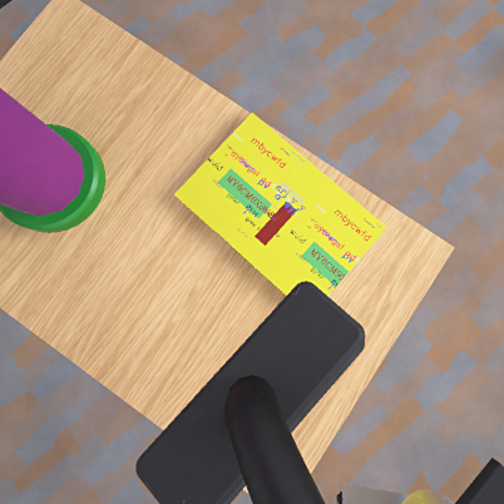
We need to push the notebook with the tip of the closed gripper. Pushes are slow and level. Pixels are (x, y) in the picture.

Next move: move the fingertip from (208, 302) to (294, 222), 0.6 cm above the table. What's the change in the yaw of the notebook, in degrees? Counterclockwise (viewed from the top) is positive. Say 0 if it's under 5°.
13
